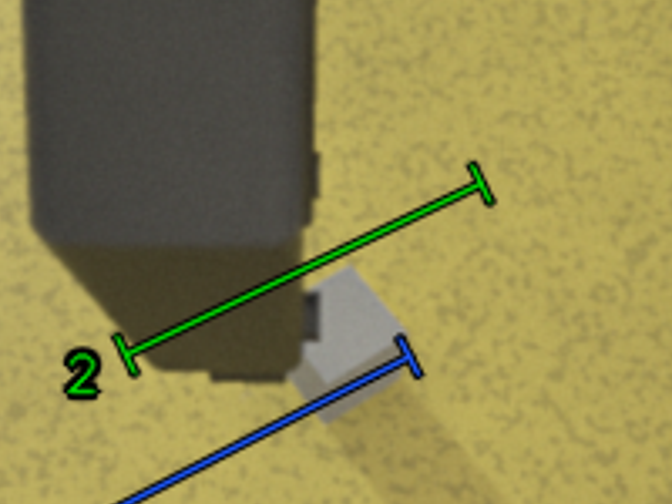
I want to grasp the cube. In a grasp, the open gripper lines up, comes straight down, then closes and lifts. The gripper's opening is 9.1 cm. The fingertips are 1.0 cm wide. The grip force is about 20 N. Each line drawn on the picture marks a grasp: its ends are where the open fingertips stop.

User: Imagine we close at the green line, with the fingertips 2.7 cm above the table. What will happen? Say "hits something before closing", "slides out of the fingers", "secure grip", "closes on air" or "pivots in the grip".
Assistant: closes on air
